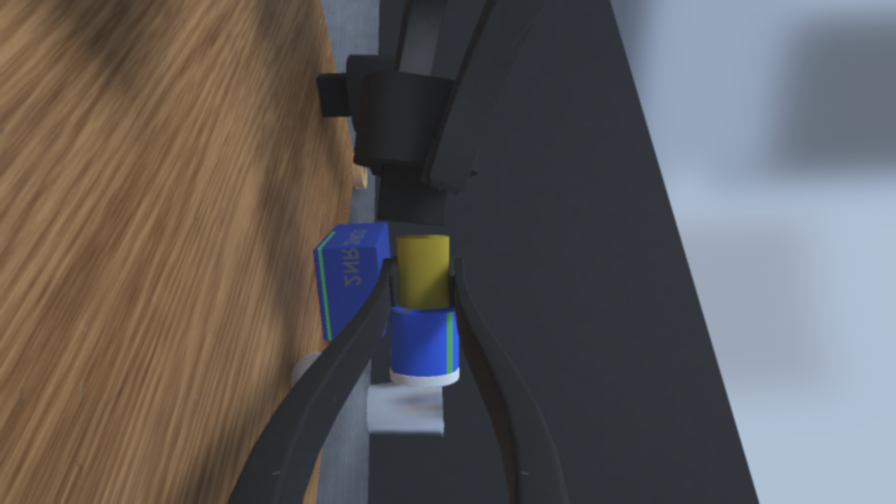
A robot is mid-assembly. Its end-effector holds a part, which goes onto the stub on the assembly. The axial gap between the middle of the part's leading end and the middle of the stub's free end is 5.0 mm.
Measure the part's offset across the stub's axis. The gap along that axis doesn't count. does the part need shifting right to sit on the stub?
yes
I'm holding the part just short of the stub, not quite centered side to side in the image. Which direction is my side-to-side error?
Leftward.
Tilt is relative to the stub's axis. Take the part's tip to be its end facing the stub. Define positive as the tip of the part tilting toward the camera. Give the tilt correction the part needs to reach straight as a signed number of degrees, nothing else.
-10
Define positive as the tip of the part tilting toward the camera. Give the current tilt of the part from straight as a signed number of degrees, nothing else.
10
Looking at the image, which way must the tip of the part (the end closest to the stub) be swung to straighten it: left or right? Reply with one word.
right
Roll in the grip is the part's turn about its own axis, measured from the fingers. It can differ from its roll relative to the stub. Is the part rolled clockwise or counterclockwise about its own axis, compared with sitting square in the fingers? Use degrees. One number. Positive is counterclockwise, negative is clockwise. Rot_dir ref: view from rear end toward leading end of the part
-20
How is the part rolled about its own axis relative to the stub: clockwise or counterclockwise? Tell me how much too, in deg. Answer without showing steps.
10° counterclockwise
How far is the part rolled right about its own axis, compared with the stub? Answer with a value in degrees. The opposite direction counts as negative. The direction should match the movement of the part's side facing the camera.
10
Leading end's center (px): (410, 222)
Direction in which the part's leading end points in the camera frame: [-0.09, 0.99, 0.06]
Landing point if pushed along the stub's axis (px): (410, 236)
